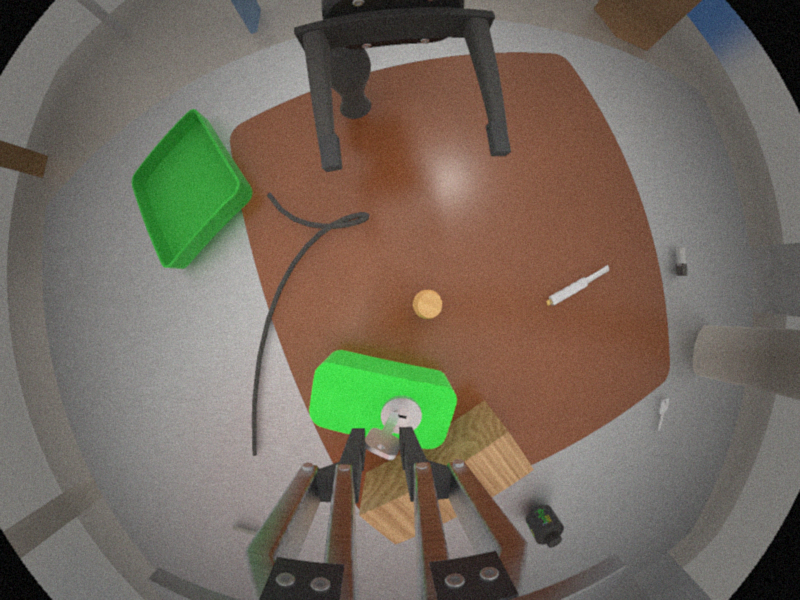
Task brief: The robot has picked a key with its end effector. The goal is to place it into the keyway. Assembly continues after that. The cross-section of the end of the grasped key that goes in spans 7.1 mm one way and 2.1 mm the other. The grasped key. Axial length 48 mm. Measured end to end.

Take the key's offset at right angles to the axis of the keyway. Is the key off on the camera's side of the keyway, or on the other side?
the camera's side

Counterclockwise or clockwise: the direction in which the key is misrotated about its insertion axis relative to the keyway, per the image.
clockwise

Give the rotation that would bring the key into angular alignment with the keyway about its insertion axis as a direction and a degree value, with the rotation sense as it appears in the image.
anticlockwise 11 deg

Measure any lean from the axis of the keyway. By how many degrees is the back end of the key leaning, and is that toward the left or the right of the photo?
11°, toward the left.

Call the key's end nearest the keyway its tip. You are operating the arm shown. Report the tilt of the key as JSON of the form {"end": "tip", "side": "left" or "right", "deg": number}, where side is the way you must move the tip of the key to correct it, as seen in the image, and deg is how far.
{"end": "tip", "side": "left", "deg": 11}

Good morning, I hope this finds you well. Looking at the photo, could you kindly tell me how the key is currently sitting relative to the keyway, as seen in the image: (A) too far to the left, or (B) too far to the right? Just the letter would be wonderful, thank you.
A

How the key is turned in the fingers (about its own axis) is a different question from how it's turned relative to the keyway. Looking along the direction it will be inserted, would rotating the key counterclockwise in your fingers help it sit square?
Yes

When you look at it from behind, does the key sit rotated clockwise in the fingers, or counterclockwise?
clockwise

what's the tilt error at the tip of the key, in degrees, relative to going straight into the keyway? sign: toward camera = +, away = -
+2°

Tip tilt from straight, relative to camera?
2° toward the camera.

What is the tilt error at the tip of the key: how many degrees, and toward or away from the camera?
2° toward the camera
